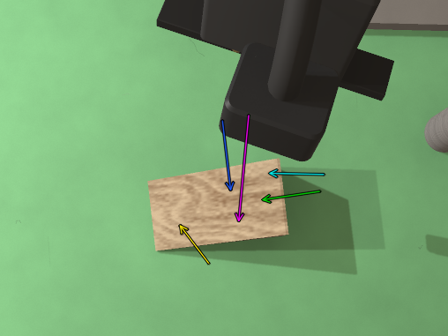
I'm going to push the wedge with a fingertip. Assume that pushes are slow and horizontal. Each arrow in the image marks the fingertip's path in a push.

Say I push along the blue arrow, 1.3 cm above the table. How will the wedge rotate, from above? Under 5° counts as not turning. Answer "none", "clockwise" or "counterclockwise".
none
